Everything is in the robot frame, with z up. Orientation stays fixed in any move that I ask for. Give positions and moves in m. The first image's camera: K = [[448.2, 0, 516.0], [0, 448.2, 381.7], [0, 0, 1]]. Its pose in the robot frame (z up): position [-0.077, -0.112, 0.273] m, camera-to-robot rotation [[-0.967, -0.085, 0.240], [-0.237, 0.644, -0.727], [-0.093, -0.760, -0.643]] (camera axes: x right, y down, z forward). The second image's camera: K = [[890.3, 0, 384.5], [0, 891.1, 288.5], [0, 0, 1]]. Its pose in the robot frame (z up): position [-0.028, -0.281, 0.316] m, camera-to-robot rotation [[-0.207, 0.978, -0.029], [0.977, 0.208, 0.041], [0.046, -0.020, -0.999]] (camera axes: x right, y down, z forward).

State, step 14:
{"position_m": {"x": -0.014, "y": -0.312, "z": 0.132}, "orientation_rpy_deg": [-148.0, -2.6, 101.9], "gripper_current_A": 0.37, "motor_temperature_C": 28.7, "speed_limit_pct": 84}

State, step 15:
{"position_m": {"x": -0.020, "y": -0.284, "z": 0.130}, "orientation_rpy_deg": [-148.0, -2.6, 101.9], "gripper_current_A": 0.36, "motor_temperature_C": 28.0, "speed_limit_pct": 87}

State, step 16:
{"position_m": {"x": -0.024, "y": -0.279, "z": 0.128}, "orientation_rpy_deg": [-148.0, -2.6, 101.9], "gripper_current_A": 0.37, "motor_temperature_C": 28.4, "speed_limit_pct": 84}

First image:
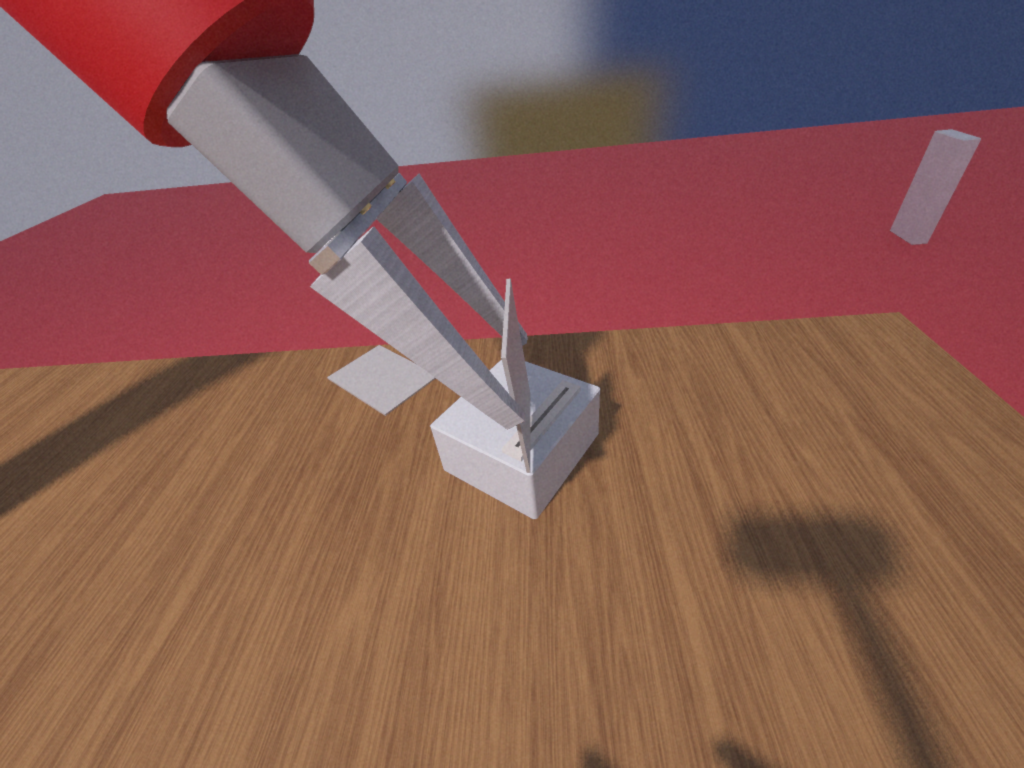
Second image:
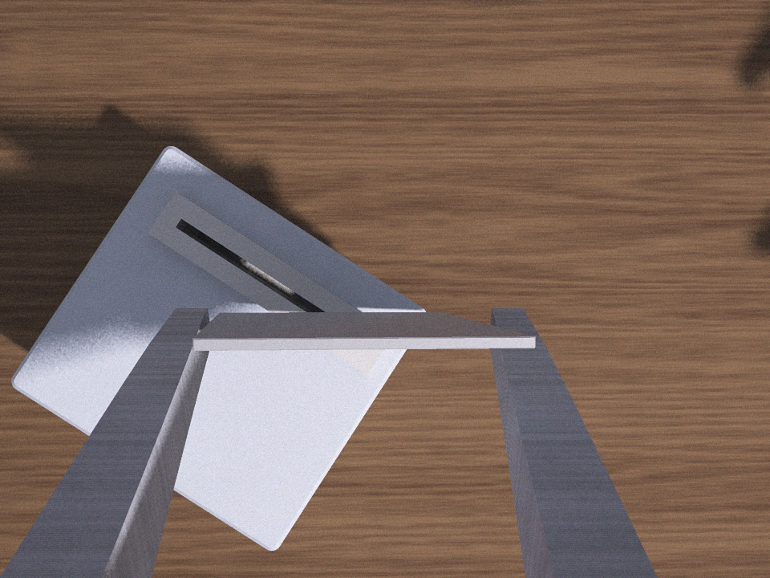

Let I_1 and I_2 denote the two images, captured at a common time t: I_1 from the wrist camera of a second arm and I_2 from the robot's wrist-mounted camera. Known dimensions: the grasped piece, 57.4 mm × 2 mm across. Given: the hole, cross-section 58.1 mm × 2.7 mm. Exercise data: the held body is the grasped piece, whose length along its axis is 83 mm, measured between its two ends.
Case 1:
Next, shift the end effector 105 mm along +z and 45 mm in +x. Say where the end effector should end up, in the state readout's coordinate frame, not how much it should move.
{"x": 0.021, "y": -0.279, "z": 0.233}
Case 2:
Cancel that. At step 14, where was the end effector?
{"x": -0.014, "y": -0.312, "z": 0.132}
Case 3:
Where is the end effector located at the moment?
{"x": -0.024, "y": -0.279, "z": 0.128}
